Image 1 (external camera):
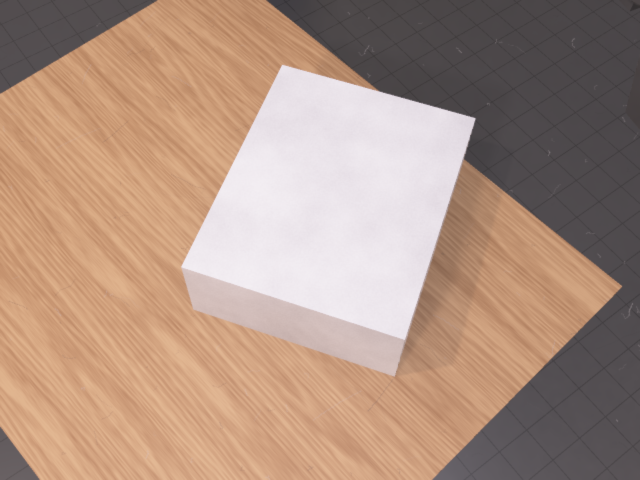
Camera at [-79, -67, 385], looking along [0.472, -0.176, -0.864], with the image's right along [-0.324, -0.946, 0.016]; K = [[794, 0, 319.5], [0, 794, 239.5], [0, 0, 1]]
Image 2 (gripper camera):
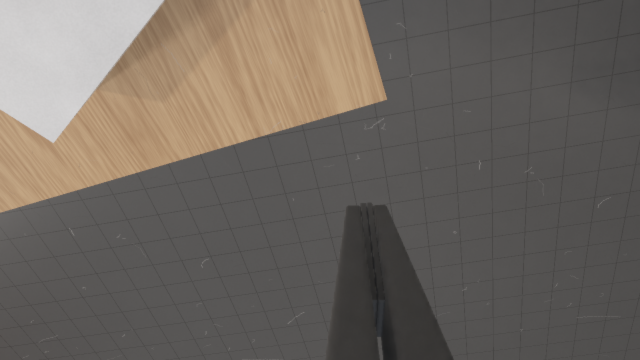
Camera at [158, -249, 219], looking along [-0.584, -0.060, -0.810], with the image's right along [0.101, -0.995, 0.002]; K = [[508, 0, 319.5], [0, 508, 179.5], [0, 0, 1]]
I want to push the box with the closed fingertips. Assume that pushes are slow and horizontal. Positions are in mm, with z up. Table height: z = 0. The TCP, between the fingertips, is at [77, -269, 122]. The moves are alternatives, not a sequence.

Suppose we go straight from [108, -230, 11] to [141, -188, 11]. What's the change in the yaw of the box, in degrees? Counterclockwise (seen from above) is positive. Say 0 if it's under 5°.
19

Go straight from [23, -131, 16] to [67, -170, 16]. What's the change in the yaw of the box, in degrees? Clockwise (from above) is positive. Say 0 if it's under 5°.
-17

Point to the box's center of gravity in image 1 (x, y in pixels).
[335, 213]
